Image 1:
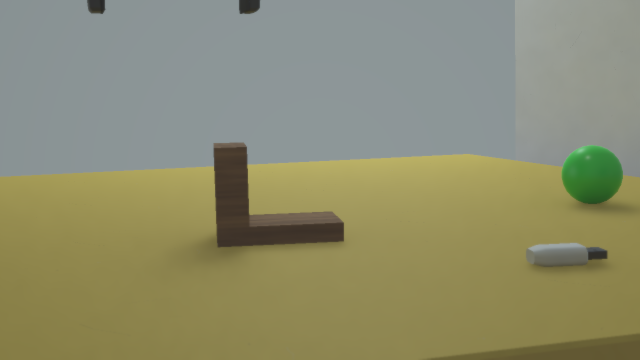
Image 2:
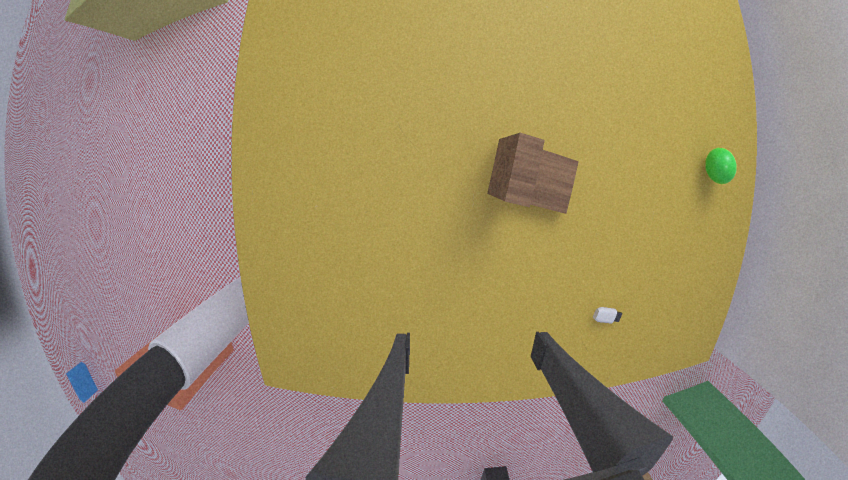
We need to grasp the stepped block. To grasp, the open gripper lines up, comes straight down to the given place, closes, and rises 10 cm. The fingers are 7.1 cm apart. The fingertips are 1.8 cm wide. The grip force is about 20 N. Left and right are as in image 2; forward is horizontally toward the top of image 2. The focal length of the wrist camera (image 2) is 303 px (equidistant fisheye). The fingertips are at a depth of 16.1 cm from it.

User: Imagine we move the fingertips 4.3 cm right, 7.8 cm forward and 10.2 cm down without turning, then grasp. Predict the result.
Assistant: It's held firmly, and lifts cleanly.
